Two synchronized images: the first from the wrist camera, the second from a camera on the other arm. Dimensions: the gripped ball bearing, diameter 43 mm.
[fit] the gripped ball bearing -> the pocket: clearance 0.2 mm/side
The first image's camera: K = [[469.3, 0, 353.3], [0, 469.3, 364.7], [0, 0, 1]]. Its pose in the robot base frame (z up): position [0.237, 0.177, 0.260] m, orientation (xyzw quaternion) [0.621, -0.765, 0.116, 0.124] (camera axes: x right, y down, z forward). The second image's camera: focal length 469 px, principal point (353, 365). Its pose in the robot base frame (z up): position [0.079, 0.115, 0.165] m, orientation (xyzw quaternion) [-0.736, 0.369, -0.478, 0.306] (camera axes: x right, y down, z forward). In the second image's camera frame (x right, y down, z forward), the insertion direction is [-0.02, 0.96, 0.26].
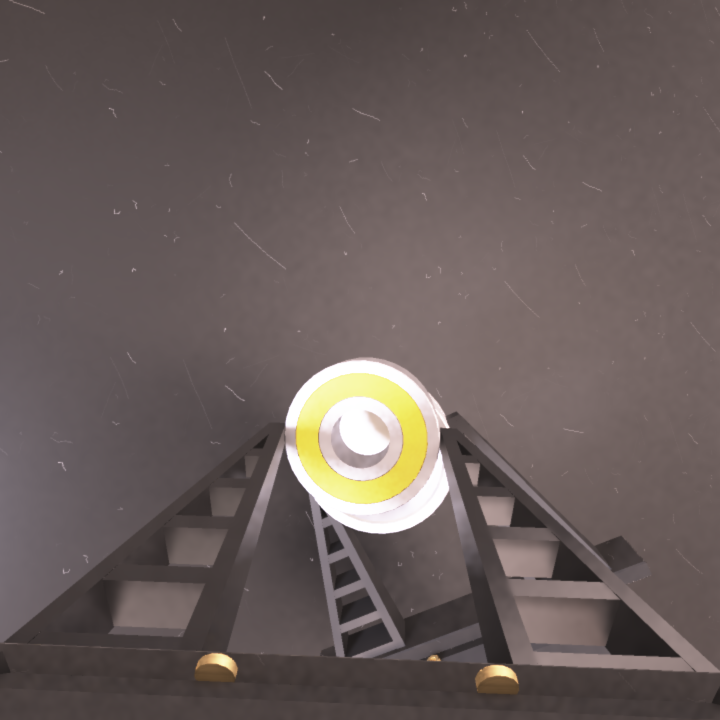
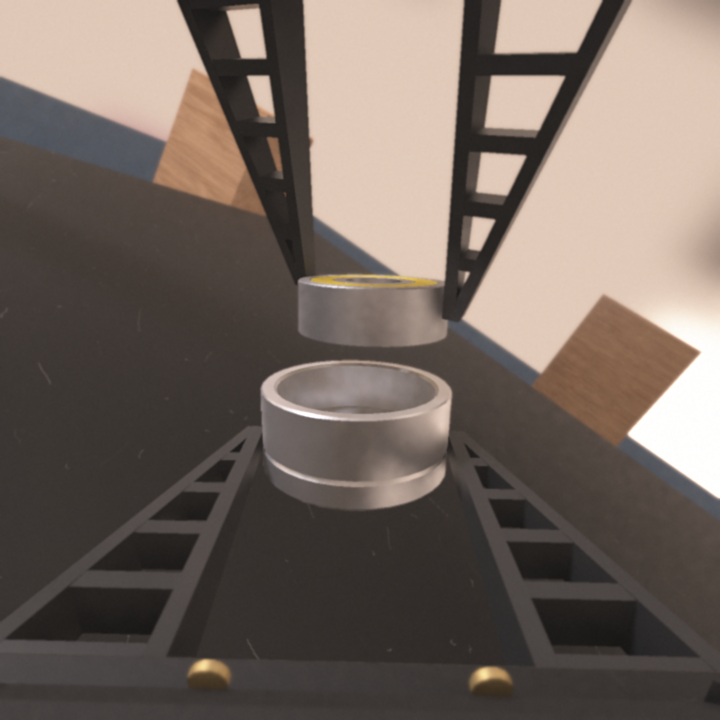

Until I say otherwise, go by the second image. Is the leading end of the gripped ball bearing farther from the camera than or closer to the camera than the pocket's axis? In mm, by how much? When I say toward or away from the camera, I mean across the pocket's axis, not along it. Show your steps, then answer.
The second image: leading end at (372, 330), pocket at (356, 384)
The first image: leading end at (366, 428), pocket at (375, 458)
Let g be the gap along the axis, d the offset away from the second image's camera, and s the offset to the right in the second image
s ≈ 4.1 mm
In the second image it looks 15.9 mm out along the axis: 0.95 g + 0.3 d - 0.01 s = 15.9
In the first image it looks -7.4 mm out along the axis: 0.29 g - 0.67 d - 0.68 s = -7.4
Solving: g = 12.8 mm, d = 12.4 mm
So: 12.4 mm farther
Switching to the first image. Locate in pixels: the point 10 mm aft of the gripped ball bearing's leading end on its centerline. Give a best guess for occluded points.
(362, 435)
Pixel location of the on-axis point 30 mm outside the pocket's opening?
(364, 488)
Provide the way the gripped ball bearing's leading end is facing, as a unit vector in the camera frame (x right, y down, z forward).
[0.15, -0.07, 0.99]
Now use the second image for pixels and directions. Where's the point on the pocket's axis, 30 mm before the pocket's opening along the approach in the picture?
(358, 273)
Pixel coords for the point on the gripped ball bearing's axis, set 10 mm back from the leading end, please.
(373, 296)
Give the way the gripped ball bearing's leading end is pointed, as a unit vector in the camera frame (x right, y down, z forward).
[-0.02, 0.97, 0.26]
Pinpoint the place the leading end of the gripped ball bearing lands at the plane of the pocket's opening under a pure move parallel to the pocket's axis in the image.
(371, 372)
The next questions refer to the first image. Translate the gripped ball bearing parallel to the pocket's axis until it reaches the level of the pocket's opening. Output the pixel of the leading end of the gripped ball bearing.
(371, 419)
